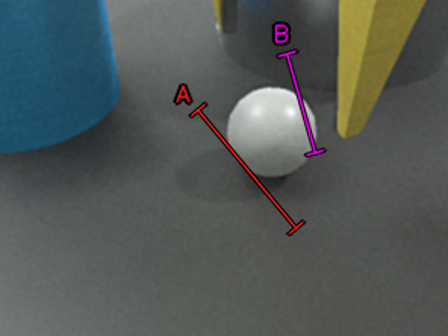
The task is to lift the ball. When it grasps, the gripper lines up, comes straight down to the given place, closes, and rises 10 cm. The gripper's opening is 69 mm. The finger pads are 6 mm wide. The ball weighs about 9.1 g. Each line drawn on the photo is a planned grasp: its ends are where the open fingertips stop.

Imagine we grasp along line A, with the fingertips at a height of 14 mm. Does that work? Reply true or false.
false
